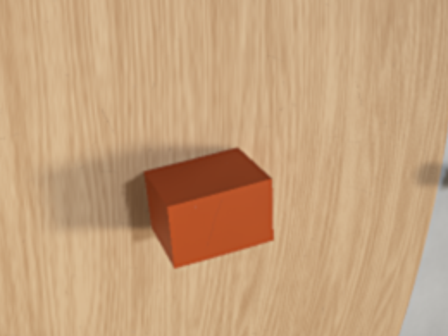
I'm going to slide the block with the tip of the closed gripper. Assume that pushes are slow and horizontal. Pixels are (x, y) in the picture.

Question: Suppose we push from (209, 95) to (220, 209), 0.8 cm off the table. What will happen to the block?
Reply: It slides, and turns clockwise by about 40° (seen from above).

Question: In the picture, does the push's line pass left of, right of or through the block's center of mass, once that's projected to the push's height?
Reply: Right of it

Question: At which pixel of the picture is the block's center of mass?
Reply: (208, 205)

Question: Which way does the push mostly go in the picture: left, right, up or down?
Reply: down
